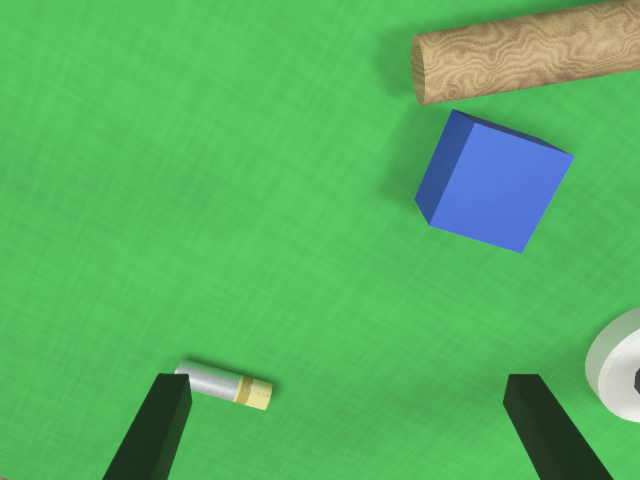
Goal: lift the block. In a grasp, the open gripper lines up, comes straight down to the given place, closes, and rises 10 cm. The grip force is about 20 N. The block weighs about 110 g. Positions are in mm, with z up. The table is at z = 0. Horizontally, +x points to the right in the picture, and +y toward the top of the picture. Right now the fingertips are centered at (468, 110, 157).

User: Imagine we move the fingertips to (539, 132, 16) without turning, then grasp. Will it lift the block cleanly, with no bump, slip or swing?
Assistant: Yes.

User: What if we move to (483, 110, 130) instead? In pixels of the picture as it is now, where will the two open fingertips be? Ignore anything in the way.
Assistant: (252, 333) and (519, 333)

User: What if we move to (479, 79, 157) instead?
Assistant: (233, 463) and (521, 463)

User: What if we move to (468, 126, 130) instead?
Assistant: (205, 292) and (483, 293)

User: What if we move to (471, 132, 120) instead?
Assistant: (218, 264) and (486, 265)
